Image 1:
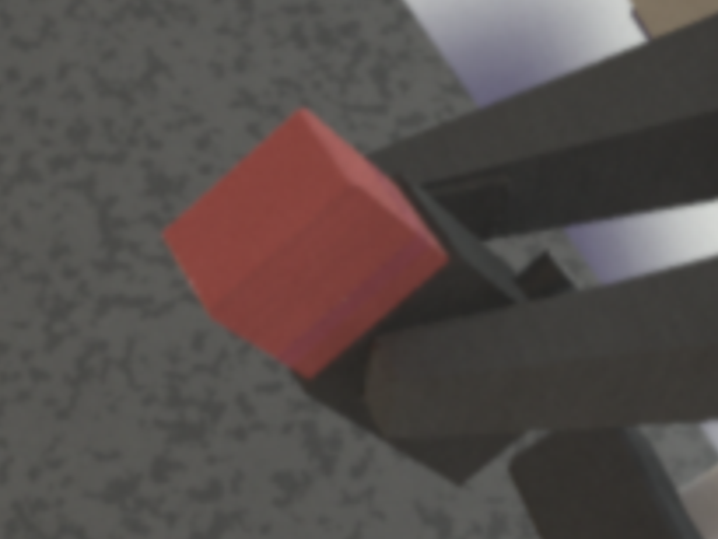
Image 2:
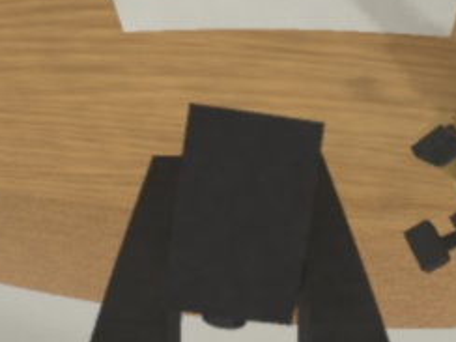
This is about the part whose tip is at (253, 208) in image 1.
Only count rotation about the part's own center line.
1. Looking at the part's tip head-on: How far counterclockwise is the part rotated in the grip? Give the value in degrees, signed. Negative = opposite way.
9
